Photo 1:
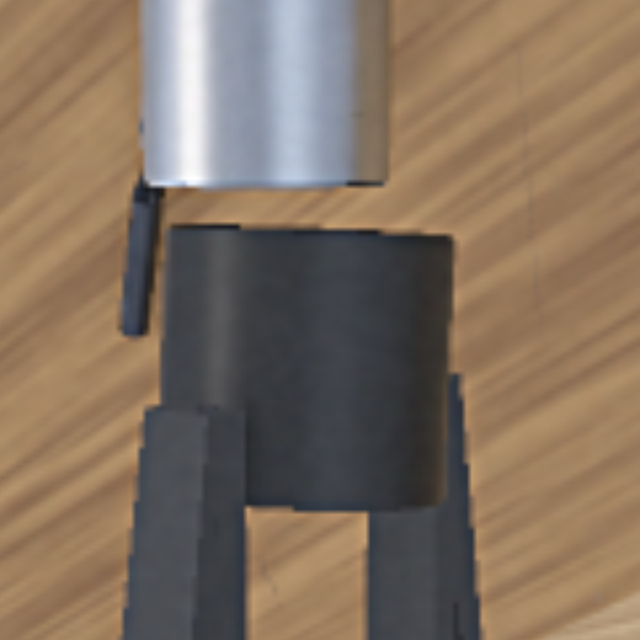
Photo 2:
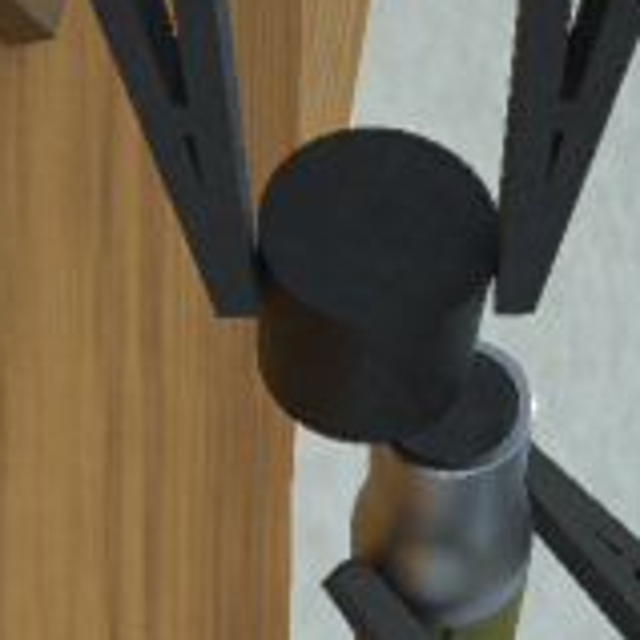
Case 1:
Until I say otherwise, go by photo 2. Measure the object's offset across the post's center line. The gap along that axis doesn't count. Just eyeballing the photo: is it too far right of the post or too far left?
It's too far left.

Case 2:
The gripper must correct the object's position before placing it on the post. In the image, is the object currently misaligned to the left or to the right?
To the left

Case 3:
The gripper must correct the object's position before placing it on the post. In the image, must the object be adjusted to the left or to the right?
To the right

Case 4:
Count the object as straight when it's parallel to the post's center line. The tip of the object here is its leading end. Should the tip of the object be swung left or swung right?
It should be swung right.

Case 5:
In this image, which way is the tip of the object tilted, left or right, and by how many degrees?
Left, 5 degrees

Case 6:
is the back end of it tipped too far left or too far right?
right

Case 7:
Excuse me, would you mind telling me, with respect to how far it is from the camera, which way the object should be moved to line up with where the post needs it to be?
Nearer the camera

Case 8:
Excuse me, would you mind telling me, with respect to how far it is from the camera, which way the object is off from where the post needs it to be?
Too far from the camera

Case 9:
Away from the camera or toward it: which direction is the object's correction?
Toward the camera.
